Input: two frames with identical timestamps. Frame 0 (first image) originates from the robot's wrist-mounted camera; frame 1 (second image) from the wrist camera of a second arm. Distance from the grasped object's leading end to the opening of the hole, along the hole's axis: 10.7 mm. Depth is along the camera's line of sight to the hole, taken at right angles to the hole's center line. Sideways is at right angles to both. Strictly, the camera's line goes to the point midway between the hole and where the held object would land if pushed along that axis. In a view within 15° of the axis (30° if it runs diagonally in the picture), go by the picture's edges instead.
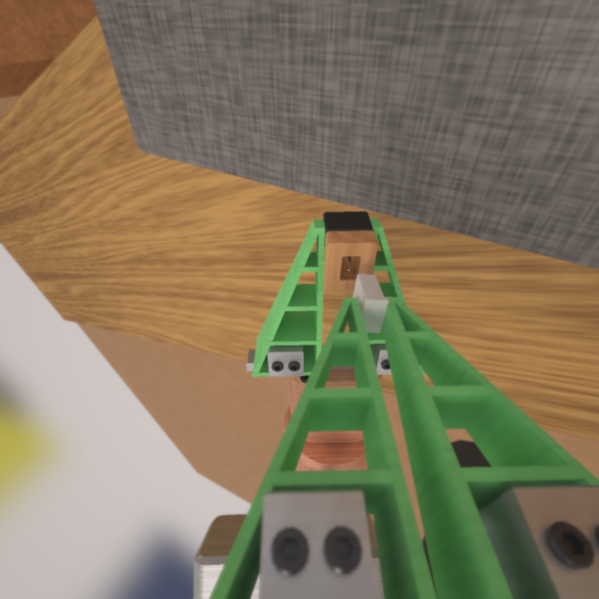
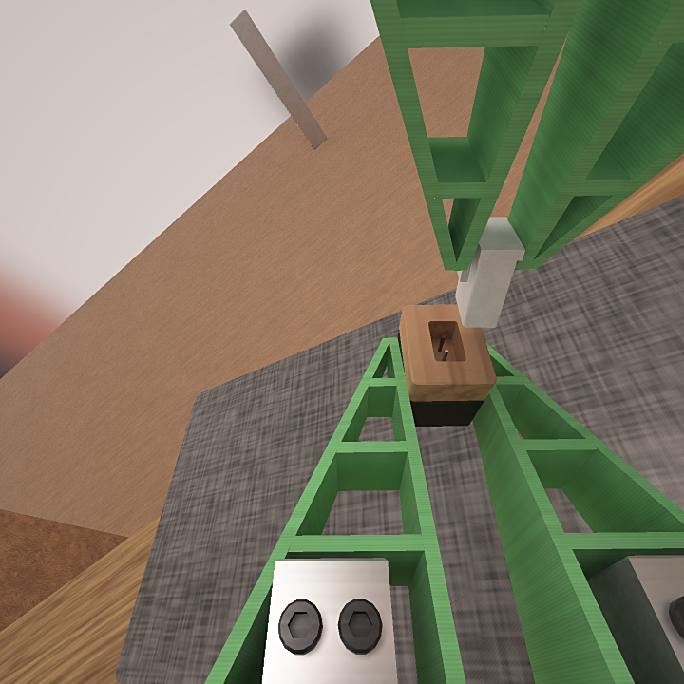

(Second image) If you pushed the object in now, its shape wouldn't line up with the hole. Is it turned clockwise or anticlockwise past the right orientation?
It's turned clockwise past it.

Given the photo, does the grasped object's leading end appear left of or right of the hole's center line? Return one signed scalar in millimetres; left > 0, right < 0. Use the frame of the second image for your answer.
-3.4

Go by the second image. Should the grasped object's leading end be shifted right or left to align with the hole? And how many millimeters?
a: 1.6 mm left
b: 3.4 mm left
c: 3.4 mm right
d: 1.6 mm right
b

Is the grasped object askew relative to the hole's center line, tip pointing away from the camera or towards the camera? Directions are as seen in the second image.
Towards

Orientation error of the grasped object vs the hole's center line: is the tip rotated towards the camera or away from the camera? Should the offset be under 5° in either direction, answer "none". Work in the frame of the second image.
Towards

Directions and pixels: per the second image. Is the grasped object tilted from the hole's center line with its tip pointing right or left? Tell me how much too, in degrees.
Right, 6°

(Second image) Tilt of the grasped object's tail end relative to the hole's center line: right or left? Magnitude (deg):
Left, 6°

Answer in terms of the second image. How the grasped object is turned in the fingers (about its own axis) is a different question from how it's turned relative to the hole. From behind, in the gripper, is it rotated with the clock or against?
with
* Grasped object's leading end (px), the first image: (363, 287)
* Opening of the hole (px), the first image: (350, 268)
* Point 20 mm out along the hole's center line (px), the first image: (357, 305)
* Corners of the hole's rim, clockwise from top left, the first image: (342, 256), (361, 256), (357, 279), (339, 280)
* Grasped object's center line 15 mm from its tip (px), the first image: (371, 311)
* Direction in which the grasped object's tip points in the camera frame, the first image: [0.00, -0.55, 0.84]
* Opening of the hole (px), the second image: (446, 340)
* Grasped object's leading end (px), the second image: (474, 311)
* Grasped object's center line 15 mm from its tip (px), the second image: (491, 247)
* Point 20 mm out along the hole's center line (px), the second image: (468, 278)
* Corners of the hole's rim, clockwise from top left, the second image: (427, 321), (457, 320), (466, 361), (435, 361)
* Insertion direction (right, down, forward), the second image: [0.02, 0.59, 0.80]
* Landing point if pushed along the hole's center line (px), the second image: (462, 341)
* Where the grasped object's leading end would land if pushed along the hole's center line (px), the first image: (359, 268)
